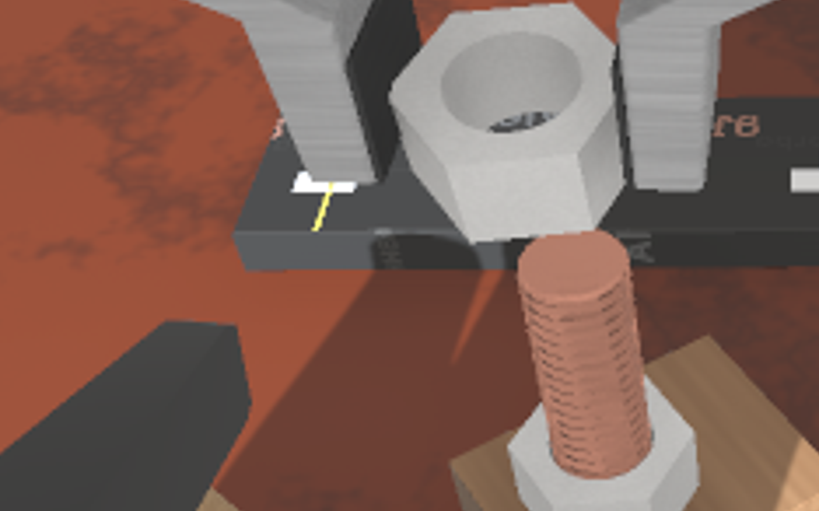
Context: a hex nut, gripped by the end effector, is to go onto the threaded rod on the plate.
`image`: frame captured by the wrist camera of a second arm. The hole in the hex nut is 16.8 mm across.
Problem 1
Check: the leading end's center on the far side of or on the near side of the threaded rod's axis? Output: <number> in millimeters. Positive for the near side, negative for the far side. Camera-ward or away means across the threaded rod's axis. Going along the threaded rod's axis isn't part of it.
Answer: 5.8
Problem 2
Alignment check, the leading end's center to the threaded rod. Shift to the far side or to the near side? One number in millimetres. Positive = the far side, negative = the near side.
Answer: 5.8
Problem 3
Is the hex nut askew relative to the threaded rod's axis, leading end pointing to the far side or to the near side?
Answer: far side
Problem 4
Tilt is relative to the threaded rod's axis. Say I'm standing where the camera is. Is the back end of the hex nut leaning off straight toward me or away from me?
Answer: Toward
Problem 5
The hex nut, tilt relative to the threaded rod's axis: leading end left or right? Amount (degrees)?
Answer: right, 3 degrees
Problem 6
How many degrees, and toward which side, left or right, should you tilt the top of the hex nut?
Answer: 3 degrees, right
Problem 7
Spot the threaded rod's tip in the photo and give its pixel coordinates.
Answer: (572, 260)
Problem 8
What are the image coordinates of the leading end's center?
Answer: (531, 160)
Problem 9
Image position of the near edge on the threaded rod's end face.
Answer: (578, 295)
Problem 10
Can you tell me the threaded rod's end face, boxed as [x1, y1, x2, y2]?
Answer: [520, 226, 623, 296]
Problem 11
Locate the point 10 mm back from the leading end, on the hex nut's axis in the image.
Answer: (517, 102)
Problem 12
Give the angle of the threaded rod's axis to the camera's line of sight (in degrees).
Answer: 48 degrees
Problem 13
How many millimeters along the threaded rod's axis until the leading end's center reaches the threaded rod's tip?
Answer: 22.8 mm
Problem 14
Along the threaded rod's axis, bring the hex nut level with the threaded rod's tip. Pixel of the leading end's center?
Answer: (555, 291)
